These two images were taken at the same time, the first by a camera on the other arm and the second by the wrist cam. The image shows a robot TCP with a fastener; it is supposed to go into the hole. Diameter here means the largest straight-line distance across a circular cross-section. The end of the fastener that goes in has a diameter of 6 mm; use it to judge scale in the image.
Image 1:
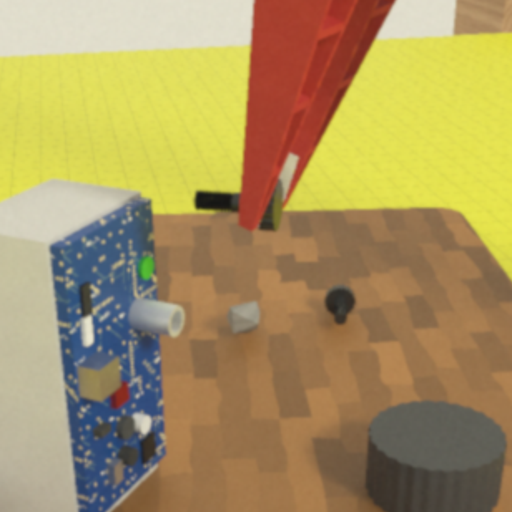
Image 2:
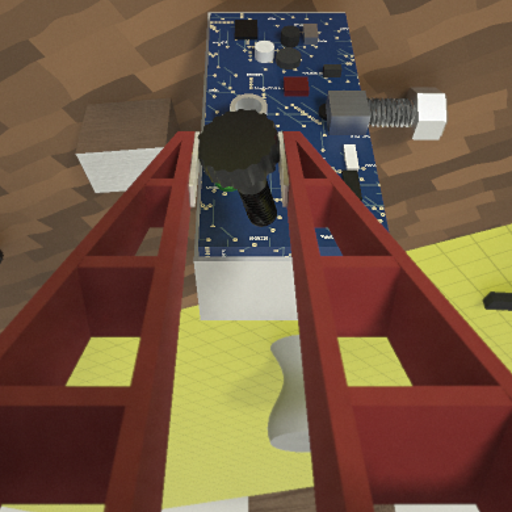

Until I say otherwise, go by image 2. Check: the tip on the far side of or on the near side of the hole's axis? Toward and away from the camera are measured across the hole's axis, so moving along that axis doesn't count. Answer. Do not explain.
near side
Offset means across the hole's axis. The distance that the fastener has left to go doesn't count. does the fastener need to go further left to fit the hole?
yes
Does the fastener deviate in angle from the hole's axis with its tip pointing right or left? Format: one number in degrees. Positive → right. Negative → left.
+13
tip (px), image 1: x=196, y=199
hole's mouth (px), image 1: x=176, y=321
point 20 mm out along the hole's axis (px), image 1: x=235, y=333
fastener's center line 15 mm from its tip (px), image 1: x=248, y=203
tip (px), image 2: x=263, y=215
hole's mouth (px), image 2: x=248, y=106
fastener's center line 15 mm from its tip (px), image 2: x=246, y=169
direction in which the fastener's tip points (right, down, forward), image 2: [0.23, 0.64, 0.73]
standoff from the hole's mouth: 9.6 mm
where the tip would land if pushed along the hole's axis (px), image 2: x=261, y=240
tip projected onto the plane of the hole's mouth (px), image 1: x=166, y=195
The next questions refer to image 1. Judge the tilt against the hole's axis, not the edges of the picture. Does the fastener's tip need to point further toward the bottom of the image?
No
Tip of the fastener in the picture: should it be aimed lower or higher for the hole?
higher
